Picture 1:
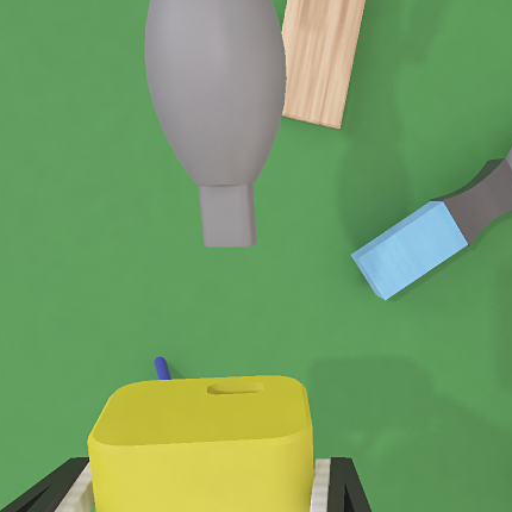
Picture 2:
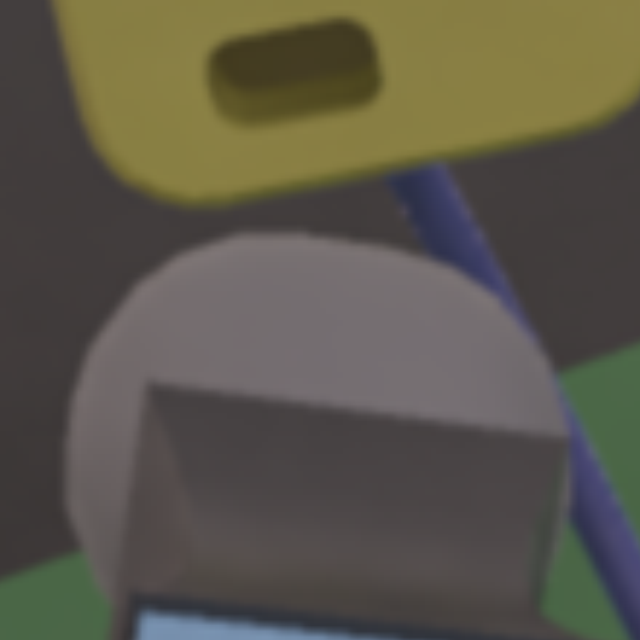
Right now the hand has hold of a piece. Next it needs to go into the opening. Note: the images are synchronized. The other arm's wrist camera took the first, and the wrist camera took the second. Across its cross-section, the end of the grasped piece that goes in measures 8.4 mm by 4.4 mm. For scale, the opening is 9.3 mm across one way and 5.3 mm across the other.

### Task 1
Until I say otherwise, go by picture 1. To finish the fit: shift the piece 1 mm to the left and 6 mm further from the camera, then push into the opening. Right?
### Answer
Not yet. That move goes the wrong way. Twist the piece 21.0 deg anticlockwise, as seen from its tail end. Shift the piece 1 mm to the left and 6 mm nearer to the camera. Then slide it straight in.
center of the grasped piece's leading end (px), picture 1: x=230, y=244
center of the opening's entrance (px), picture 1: x=235, y=388
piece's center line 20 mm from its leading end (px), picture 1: x=220, y=114
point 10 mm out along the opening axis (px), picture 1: x=232, y=329
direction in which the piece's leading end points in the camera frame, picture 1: [0.03, 0.95, 0.32]
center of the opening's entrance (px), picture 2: x=294, y=74
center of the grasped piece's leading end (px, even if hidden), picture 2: x=310, y=287
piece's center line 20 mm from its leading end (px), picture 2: x=318, y=411
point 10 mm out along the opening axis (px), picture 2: x=292, y=118
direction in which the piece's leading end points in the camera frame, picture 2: [-0.20, -0.30, 0.93]
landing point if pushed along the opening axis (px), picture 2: x=312, y=172
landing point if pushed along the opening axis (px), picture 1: x=238, y=377
